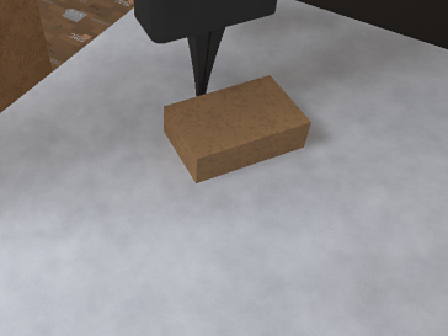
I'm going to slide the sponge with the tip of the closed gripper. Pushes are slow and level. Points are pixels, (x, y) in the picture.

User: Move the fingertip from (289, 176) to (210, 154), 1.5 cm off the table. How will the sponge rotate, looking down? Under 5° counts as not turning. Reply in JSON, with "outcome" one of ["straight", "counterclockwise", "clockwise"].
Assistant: {"outcome": "clockwise"}
